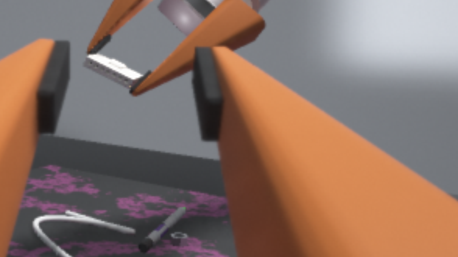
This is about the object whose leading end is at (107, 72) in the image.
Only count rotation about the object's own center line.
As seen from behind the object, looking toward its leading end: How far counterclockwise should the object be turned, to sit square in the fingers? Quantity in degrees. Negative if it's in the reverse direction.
16

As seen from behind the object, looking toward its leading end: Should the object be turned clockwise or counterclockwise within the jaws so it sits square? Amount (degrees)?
Counterclockwise, 16 deg

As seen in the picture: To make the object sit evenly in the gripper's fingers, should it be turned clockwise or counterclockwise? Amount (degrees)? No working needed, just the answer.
Clockwise, 16 deg

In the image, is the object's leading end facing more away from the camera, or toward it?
Toward

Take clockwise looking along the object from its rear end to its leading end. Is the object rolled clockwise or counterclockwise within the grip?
Clockwise
